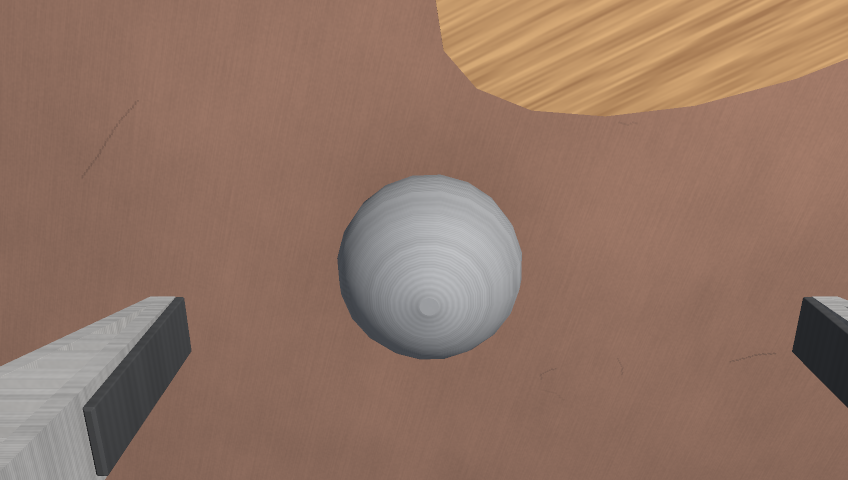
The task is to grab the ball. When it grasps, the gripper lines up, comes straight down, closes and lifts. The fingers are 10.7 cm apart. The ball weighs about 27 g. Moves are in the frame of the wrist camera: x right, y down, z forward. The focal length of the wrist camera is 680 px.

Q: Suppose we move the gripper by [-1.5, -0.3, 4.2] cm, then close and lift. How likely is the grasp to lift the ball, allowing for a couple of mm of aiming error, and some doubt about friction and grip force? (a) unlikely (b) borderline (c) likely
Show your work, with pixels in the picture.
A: Open fingertips: [188, 289] and [638, 289]
Their height above the table: 2.6 cm
Way in: clear.
The fingers overlap it by 1.8 cm from their tips.
Width at the pads: 4.2 cm
Once gripped, the pads press on it about 10° from head-on.
Weight: about 27 g
Center of mass: [429, 266], 0.4 cm horizontally from the middle of where it's gripped
The pads can hold that.
Answer: c

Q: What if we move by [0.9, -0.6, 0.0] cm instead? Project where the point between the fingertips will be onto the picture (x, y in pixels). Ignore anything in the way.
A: [541, 292]

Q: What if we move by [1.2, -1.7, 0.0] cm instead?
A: [559, 227]

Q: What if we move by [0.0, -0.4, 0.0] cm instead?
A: [490, 303]
